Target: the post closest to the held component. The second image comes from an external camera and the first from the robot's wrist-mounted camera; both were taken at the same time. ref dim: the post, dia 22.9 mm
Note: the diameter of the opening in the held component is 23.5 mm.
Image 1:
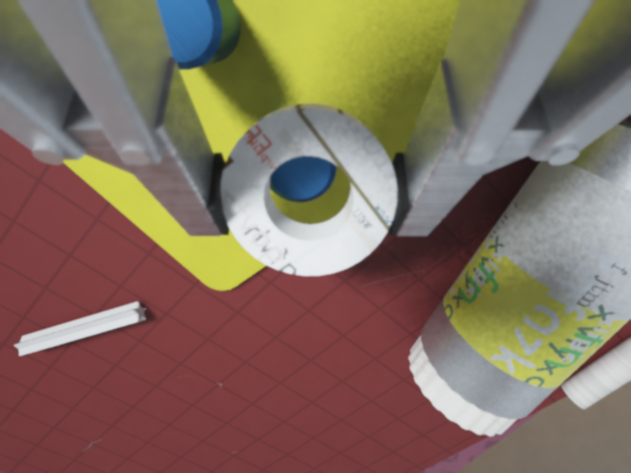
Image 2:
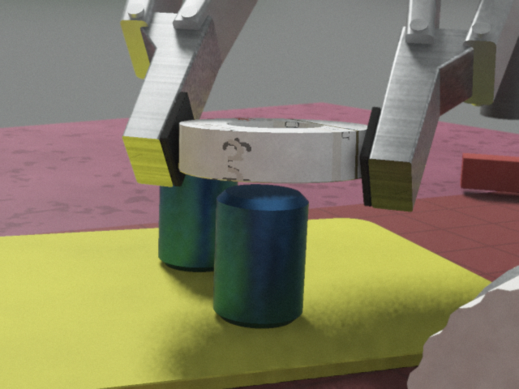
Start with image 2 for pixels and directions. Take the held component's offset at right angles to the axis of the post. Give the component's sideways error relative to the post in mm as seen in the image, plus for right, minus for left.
+2.4 mm
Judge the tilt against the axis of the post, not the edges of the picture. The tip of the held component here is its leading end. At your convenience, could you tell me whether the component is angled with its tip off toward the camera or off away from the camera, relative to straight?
Toward
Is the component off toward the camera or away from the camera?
toward the camera
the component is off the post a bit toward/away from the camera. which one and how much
toward, 3.8 mm
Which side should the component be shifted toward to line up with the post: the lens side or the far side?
the far side
